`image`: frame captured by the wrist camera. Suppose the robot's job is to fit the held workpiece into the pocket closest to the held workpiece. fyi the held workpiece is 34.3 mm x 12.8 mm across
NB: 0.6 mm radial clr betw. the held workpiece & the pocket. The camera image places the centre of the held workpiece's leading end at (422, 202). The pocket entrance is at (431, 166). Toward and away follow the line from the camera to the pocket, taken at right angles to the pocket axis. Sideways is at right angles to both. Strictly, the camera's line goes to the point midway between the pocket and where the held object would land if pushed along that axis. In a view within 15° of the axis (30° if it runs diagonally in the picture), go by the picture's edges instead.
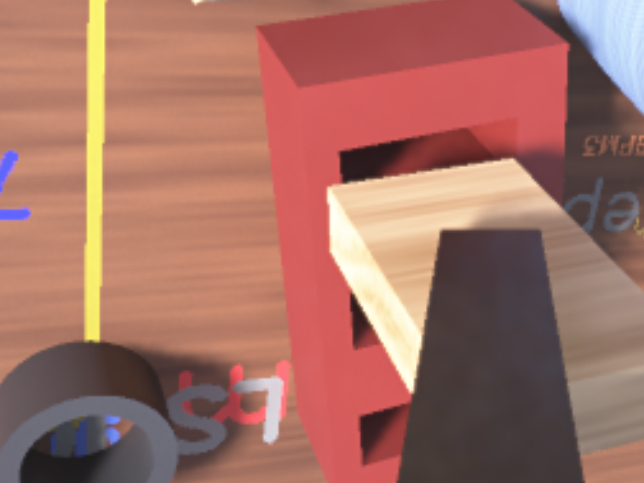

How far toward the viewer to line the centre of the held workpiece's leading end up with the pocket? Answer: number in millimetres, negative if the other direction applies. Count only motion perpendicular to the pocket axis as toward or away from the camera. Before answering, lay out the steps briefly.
Leading end at (422, 202), pocket at (431, 166)
Gap along the axis ≈ 12.2 mm
Pushed straight in, it lands at (399, 172)
Its miss has a component of 14.8 px toward the viewer
Scale that way ≈ 4.43 px/mm
Offset = 14.8 / 4.43 = 3.3 mm
=> -3.3

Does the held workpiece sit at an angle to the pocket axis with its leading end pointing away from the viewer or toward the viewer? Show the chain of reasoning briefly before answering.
If it were straight, the held workpiece would be seen about 35° from end-on
It's seen about 33° from end-on
Its back end leans 35 - 33 = 2° toward the viewer, so its leading end points away from the viewer
=> away

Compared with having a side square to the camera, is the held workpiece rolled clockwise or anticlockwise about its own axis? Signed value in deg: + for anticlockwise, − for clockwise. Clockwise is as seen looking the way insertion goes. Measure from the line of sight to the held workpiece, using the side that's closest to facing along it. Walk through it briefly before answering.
Across its leading end, its midline runs from (332, 217) to (507, 189)
Square to the camera, that would run from (347, 259) to (495, 147)
So it's rolled about 33° clockwise
=> -33
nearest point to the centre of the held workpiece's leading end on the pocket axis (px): (455, 196)
